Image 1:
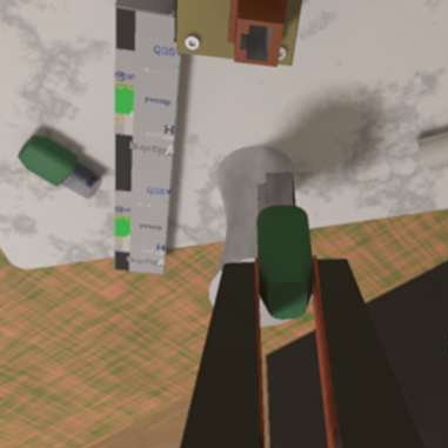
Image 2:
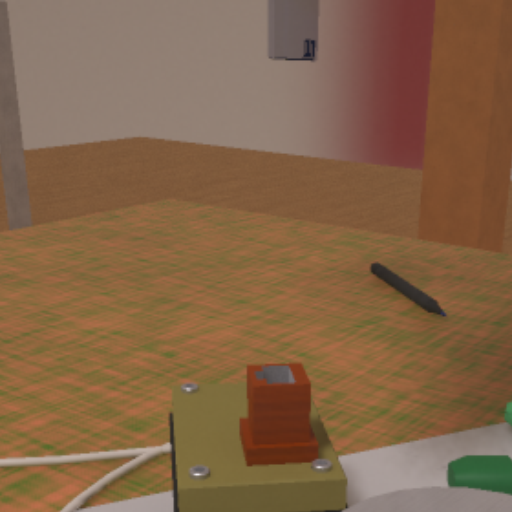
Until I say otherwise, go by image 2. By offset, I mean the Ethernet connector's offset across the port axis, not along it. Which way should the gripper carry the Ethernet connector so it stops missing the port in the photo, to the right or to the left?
It should carry it to the left.

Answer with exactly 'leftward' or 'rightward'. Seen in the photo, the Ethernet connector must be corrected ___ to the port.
leftward

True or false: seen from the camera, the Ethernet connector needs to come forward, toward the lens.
True

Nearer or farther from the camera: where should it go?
nearer
